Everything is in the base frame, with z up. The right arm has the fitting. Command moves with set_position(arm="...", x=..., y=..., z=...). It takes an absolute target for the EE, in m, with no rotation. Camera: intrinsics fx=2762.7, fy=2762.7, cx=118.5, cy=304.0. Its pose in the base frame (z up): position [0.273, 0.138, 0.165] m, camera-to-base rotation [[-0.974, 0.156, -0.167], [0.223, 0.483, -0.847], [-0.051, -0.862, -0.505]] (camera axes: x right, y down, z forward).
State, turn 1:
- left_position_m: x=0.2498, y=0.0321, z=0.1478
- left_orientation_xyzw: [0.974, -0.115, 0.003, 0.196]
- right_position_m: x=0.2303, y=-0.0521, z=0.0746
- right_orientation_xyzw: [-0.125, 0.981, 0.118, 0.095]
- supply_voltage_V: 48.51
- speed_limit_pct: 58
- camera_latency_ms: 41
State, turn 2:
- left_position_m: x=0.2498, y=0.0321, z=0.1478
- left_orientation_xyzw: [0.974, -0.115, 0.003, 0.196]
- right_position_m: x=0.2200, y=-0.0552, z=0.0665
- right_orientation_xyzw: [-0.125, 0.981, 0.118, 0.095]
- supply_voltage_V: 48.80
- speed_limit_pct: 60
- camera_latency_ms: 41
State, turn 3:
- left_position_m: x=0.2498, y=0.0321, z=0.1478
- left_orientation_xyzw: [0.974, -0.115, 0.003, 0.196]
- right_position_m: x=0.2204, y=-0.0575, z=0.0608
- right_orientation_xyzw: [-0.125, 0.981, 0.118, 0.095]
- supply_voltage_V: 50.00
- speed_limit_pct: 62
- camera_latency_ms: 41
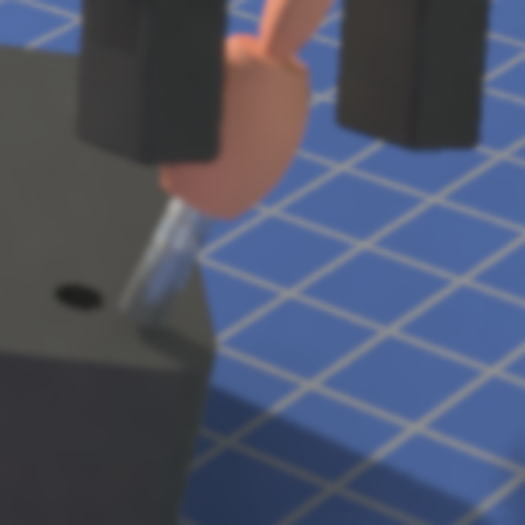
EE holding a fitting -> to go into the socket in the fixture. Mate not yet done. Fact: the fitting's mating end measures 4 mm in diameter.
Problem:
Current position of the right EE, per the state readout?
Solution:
x=0.2204, y=-0.0575, z=0.0608
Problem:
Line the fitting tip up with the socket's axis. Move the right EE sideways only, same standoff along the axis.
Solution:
set_position(arm="right", x=0.2246, y=-0.0616, z=0.0619)
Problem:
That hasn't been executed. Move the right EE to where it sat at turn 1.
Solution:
set_position(arm="right", x=0.2303, y=-0.0521, z=0.0746)
